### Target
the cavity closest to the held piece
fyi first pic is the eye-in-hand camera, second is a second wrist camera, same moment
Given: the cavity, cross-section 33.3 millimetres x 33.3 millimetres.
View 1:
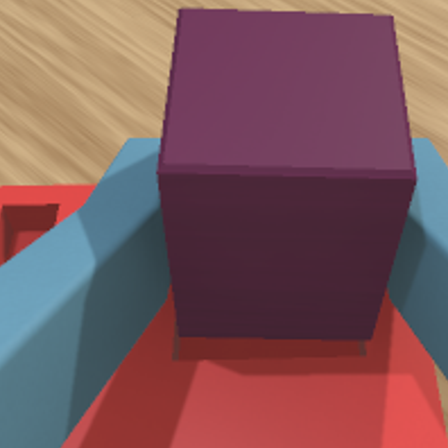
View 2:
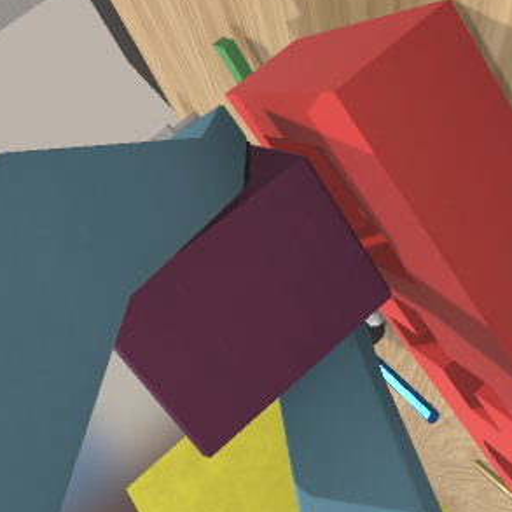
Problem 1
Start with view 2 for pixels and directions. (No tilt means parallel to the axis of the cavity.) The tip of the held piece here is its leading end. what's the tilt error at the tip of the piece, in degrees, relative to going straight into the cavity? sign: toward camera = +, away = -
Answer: -2.9°
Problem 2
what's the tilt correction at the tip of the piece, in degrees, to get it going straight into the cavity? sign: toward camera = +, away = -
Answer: +2.9°
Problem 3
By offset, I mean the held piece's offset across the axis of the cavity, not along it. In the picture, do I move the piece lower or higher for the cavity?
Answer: Move it lower in the picture.
